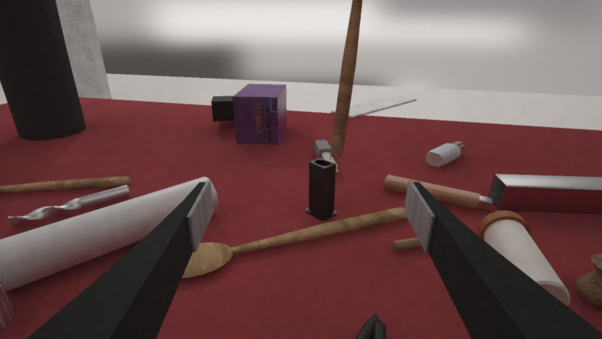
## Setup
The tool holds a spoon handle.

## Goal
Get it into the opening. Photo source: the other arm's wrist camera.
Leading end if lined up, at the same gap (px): (322, 160)
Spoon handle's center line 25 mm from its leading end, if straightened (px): (338, 119)
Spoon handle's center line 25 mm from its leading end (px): (341, 118)
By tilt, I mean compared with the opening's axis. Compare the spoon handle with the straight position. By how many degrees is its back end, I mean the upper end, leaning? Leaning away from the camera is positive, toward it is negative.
+6°
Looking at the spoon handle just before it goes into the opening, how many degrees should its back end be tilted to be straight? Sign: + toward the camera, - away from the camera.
+6°
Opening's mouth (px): (322, 162)
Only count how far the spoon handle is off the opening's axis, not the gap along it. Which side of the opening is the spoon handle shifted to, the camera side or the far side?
The far side, 9.1 mm.
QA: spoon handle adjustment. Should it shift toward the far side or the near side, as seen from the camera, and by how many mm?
Near side, 9.1 mm
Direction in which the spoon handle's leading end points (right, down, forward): [-0.10, 0.94, 0.32]
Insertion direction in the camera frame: [0.00, 0.91, 0.41]
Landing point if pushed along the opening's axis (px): (336, 157)
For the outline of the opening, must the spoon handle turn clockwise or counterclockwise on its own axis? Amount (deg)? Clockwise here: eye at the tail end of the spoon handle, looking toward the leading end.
Can't tell exactly from this view: probably between 4 degrees clockwise and 27 degrees counterclockwise. I'd look again from closer, or from another side.
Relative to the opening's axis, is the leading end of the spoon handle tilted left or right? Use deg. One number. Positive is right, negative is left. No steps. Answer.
-5
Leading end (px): (336, 155)
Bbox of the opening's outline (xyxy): [314, 159, 330, 166]
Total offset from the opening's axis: 12.7 mm
